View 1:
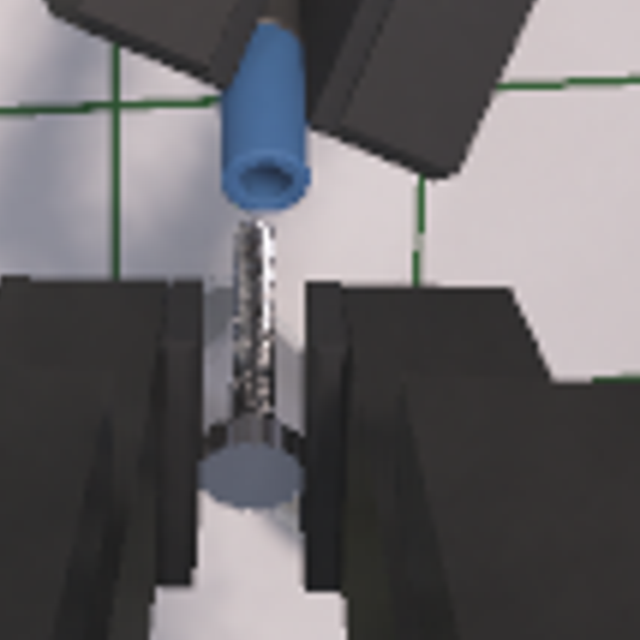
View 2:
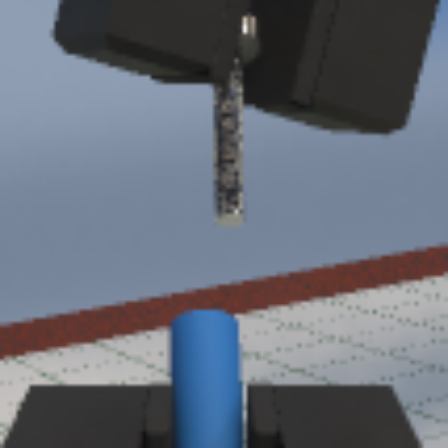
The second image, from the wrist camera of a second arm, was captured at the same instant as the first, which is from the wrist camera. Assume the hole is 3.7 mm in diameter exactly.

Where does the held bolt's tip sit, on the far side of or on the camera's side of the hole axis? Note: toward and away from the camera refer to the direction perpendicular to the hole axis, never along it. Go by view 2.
Camera's side
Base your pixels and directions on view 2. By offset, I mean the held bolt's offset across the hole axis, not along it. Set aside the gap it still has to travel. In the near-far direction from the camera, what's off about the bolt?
It's too near the camera.
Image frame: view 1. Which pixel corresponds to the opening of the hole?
(265, 185)
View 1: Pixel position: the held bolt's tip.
(255, 232)
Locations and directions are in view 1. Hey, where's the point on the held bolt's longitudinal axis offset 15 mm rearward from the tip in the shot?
(252, 388)
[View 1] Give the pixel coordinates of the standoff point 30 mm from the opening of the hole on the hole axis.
(278, 492)
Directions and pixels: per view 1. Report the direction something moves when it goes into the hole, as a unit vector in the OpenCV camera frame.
[-0.01, -0.74, 0.67]
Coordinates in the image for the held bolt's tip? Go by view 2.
(229, 220)
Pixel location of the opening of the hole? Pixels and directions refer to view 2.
(203, 322)
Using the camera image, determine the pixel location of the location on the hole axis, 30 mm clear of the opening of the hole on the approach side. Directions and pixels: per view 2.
(192, 63)
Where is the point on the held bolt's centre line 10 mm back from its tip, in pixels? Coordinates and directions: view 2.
(228, 133)
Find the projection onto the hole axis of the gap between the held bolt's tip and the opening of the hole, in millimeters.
9.4
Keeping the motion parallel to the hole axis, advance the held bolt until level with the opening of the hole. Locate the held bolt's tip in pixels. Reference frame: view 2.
(234, 307)
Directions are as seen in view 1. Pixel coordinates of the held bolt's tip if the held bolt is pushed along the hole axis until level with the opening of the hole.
(252, 144)
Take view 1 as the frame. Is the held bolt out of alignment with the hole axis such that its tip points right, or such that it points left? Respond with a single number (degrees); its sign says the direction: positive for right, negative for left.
2
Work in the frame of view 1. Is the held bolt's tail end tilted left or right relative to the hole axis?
Left
